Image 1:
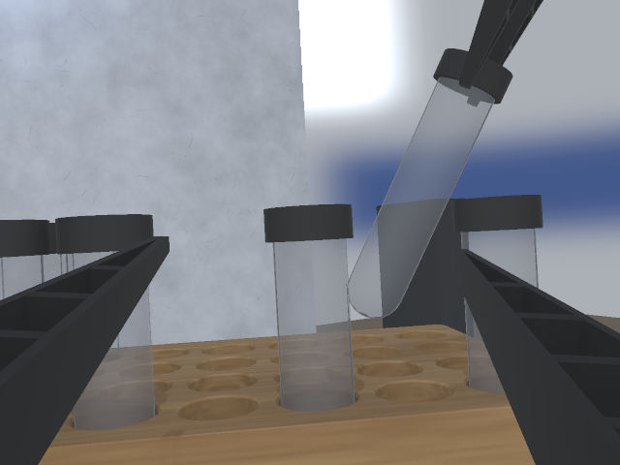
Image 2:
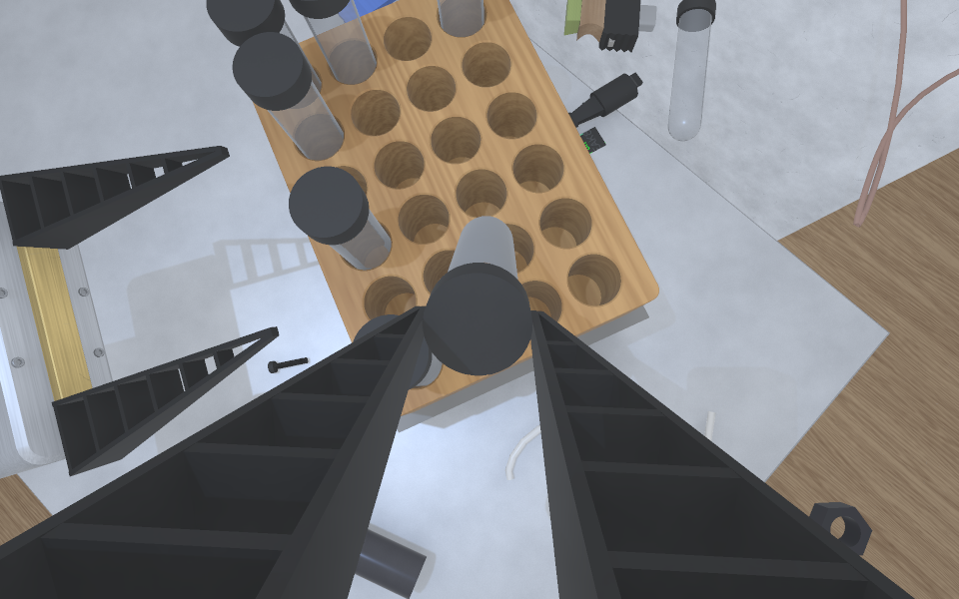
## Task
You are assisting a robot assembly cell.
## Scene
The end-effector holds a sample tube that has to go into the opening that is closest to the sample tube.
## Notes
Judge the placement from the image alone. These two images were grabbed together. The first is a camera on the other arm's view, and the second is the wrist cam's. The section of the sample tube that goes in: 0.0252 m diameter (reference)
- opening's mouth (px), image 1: [372, 351]
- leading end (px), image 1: [363, 314]
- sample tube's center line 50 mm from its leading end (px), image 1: [410, 212]
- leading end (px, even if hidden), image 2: [486, 237]
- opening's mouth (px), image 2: [507, 248]
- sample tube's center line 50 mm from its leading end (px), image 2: [484, 263]
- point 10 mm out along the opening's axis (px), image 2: [508, 243]
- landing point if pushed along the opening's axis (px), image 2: [487, 247]
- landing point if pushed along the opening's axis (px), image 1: [365, 357]
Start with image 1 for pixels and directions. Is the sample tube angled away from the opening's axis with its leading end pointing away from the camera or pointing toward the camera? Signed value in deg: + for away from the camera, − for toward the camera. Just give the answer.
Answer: 7
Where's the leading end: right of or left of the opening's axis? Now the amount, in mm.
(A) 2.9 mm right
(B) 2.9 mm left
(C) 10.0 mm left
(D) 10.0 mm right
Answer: B
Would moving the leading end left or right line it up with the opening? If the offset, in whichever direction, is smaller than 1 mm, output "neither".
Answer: right
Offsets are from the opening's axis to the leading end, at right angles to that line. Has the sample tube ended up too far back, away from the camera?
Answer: No
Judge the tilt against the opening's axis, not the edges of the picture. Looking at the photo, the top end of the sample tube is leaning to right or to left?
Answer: right
